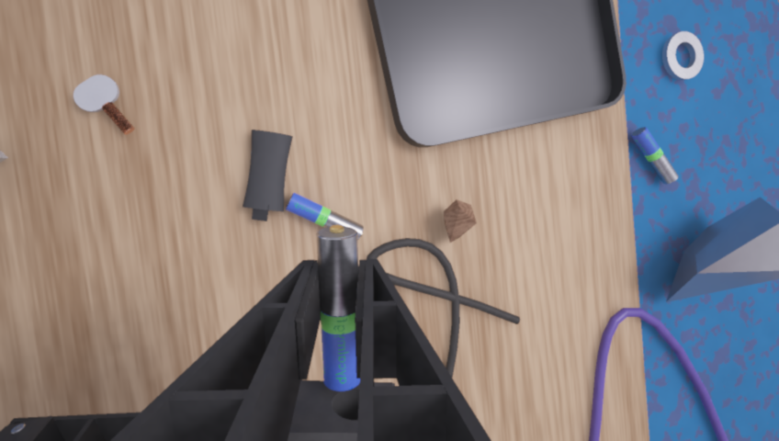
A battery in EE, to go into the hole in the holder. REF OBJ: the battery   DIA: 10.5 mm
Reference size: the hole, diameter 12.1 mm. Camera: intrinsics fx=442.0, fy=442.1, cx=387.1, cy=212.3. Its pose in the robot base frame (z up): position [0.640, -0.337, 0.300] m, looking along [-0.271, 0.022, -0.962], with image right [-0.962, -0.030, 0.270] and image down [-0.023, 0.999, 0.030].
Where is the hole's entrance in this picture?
[353, 403]

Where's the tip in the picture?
[342, 379]

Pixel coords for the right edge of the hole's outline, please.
[375, 406]

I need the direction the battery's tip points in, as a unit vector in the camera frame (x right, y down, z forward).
[0.00, 0.96, 0.28]

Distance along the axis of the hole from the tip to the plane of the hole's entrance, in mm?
3.2 mm

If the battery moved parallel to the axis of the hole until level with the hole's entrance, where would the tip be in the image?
[341, 389]

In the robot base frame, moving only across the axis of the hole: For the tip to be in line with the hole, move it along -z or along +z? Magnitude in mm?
5.8 mm +z

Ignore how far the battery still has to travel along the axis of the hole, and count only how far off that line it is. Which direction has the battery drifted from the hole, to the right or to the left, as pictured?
It has drifted to the left.

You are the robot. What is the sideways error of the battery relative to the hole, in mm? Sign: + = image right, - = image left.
-3.8 mm

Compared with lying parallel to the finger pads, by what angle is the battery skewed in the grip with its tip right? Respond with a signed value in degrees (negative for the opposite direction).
0

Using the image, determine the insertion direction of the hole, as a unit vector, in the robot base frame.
[0.02, 0.96, -0.28]

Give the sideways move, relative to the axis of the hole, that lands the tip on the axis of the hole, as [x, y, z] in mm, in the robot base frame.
[-2.4, 1.7, 5.8]

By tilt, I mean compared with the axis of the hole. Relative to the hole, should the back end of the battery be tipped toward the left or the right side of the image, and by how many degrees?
Toward the right side, 7 degrees

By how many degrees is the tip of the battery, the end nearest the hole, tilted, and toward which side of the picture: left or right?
7° to the right

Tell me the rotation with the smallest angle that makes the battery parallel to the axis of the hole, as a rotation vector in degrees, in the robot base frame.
[-2, -2, -7]

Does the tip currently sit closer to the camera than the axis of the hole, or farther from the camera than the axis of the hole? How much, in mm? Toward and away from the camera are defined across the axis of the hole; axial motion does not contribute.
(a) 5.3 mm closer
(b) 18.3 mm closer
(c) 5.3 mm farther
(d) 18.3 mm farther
c

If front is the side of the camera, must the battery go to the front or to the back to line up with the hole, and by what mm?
To the front, 5.3 mm.

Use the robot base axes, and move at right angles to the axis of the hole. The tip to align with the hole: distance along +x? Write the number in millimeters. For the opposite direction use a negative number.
-2.4
